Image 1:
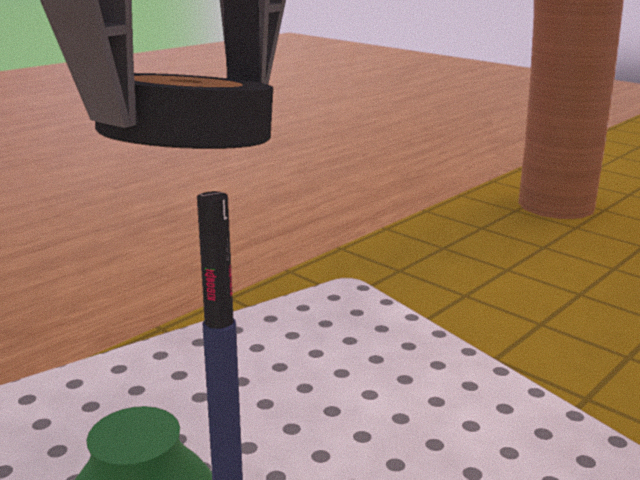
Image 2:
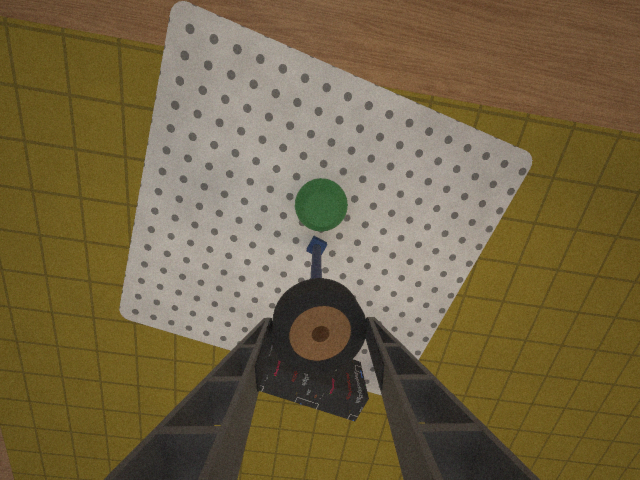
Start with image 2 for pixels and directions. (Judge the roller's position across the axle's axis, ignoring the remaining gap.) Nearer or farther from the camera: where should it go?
farther
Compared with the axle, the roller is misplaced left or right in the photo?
Right
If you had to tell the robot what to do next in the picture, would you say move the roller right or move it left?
I'd say move it left.
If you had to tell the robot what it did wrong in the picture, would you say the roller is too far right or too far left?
I'd say it's too far right.
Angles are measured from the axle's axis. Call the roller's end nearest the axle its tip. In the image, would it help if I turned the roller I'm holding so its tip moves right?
Yes
